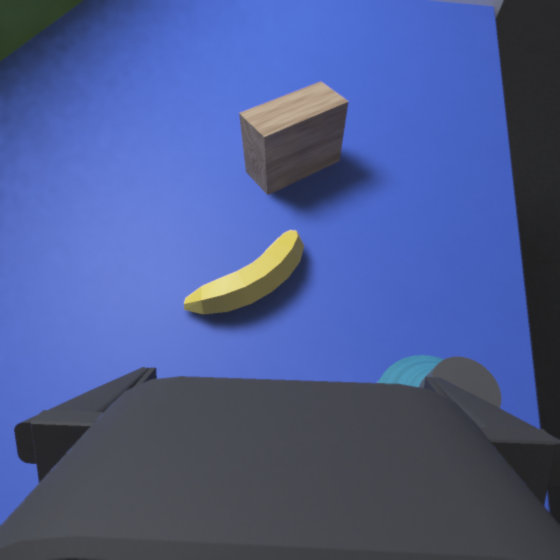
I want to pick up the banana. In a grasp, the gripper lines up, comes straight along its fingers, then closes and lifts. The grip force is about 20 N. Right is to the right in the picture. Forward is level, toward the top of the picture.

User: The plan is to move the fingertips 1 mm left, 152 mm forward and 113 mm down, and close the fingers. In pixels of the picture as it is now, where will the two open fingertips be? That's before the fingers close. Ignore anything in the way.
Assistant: (225, 247) and (343, 250)

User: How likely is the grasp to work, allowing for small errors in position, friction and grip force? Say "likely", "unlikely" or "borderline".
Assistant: unlikely

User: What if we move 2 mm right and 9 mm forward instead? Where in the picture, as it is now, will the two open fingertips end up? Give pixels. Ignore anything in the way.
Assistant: (166, 352) and (425, 360)
